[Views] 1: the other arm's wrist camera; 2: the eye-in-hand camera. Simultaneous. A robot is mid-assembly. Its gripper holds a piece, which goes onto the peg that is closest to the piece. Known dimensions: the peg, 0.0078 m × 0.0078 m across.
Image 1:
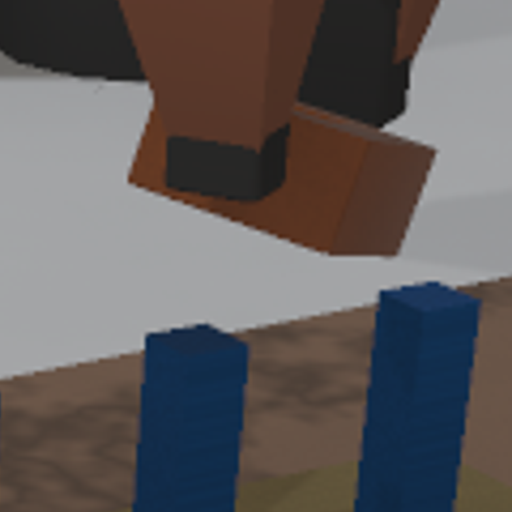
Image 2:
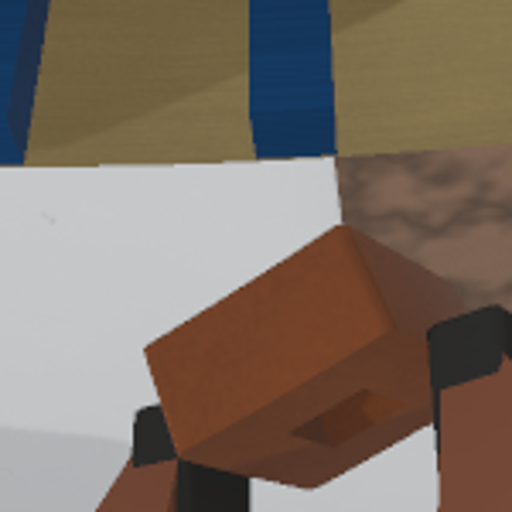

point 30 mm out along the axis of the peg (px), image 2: (298, 425)
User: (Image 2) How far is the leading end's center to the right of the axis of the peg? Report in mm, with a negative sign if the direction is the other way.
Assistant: 0.7
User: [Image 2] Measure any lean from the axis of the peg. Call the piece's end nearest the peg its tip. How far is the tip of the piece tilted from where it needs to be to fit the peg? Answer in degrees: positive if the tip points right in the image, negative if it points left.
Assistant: -19°
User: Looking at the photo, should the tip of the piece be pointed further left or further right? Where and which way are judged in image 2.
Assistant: It should be pointed further right.
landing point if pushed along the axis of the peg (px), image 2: (302, 186)
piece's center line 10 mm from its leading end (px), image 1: (298, 122)
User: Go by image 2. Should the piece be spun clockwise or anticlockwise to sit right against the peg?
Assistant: clockwise
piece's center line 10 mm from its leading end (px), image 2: (343, 407)
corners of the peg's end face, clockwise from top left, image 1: (145, 334), (206, 323), (249, 344), (188, 356)
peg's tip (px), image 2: (293, 134)
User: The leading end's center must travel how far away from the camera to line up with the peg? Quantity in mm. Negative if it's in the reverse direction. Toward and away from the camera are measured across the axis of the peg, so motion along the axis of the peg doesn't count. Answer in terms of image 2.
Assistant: -8.9
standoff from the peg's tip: 15.1 mm
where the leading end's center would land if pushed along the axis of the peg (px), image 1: (250, 364)
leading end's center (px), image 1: (263, 220)
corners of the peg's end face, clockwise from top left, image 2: (248, 111), (333, 107), (337, 155), (256, 159)
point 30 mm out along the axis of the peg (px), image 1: (221, 51)
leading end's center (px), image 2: (304, 318)
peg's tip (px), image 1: (197, 339)
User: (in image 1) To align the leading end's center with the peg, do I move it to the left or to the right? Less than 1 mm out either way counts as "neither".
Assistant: left
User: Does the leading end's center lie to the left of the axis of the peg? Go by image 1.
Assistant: no
